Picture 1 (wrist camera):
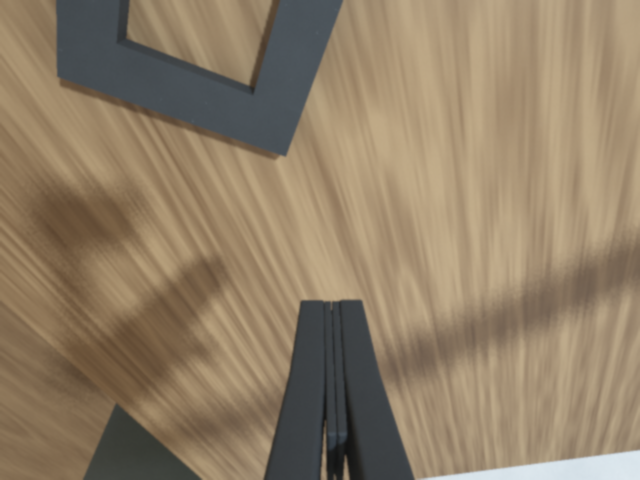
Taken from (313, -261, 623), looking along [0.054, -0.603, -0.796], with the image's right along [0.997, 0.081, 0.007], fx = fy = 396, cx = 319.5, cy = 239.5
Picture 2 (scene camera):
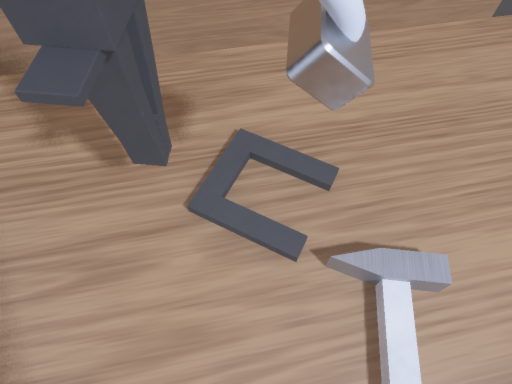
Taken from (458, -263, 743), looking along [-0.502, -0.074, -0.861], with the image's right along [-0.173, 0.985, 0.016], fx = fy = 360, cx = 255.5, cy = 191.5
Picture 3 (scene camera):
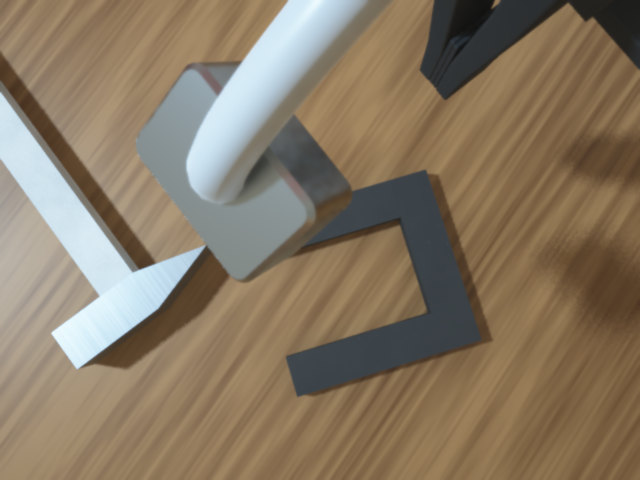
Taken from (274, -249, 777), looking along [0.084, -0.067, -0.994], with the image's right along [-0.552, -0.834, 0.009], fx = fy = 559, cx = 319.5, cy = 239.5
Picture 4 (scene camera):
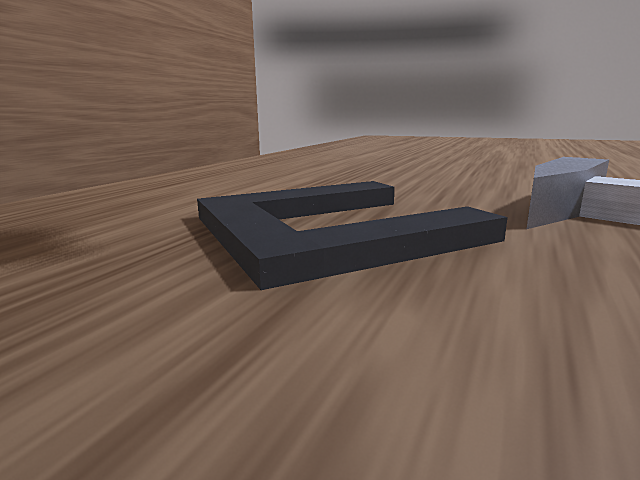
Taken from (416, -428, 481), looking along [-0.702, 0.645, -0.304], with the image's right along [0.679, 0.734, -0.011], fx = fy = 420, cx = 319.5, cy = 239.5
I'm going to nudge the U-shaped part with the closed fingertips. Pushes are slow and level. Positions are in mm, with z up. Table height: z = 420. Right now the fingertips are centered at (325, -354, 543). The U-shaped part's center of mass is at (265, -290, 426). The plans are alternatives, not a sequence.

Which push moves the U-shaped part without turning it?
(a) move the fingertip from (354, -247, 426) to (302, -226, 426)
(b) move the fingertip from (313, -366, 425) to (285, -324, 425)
(b)

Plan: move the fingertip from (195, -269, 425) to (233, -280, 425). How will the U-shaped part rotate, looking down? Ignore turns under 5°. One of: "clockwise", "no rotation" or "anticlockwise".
no rotation

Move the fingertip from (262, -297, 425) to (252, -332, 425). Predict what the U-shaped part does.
It slides along with almost no turn.

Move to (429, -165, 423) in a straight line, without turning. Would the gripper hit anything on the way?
Yes.

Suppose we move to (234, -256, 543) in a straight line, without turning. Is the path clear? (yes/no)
yes

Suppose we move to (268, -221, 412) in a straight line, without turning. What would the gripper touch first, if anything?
The table

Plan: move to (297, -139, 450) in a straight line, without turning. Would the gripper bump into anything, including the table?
No

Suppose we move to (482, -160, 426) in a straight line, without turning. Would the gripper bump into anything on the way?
Yes.
